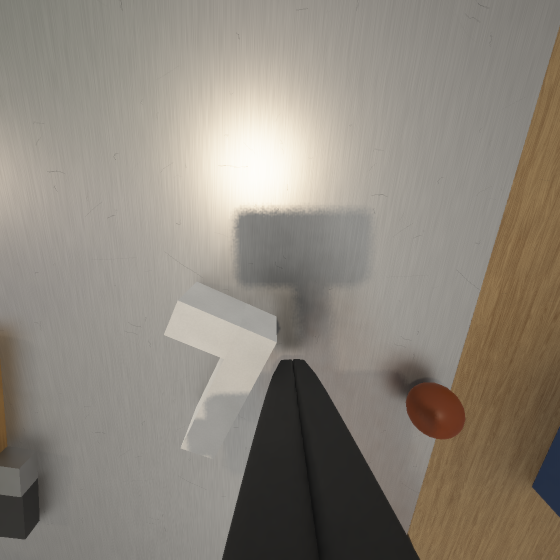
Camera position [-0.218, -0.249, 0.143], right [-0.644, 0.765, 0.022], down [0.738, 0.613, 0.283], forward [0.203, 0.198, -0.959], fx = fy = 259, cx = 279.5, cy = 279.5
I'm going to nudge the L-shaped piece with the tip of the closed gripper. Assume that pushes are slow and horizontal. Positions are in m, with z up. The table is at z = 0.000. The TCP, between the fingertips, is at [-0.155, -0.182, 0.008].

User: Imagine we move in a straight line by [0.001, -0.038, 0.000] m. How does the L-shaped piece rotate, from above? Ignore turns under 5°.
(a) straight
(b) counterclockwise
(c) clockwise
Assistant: b
